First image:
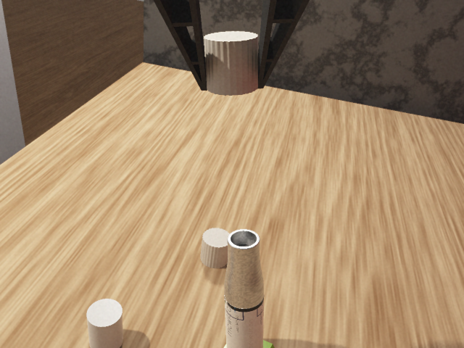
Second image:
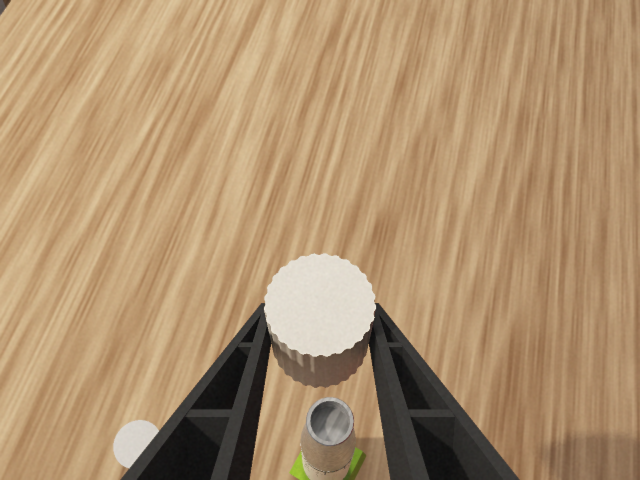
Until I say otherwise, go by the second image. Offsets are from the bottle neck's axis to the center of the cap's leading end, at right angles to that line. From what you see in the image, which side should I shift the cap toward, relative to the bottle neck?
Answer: The right
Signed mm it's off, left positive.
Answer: 4.1 mm
